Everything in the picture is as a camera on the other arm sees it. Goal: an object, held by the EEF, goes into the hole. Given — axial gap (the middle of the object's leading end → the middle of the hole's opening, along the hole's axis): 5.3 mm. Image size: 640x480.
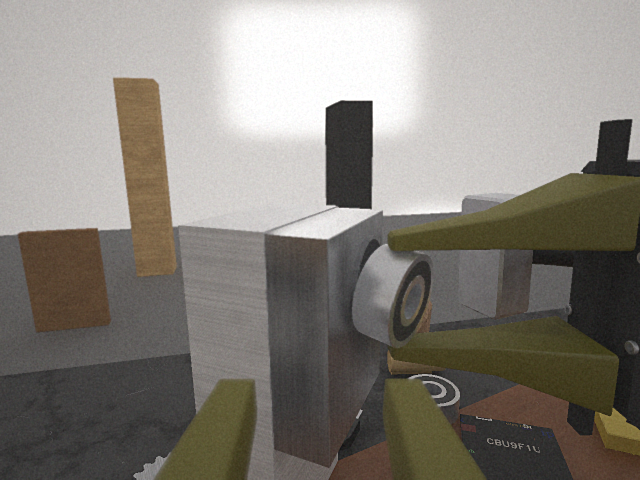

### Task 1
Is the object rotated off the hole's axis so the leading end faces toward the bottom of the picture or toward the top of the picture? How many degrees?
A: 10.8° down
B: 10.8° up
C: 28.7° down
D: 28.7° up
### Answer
B

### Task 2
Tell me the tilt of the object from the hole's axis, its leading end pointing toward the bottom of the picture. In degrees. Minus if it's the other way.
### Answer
-10.8
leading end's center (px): (378, 288)
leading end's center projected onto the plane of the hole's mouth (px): (365, 287)
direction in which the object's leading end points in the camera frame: [-0.78, -0.23, 0.58]

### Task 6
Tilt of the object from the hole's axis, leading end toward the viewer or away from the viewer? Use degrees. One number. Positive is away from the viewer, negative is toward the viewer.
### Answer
11.3
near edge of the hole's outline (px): (358, 281)

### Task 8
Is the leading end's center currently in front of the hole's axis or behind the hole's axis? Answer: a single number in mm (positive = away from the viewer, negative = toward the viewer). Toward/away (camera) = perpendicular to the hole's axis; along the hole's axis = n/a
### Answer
-7.5

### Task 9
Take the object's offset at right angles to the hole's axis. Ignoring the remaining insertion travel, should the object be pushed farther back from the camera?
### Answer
Yes.
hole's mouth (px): (371, 283)
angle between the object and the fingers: 39.6°

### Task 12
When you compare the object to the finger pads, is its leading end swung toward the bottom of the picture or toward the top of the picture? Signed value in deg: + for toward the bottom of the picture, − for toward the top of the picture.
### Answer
-7.8
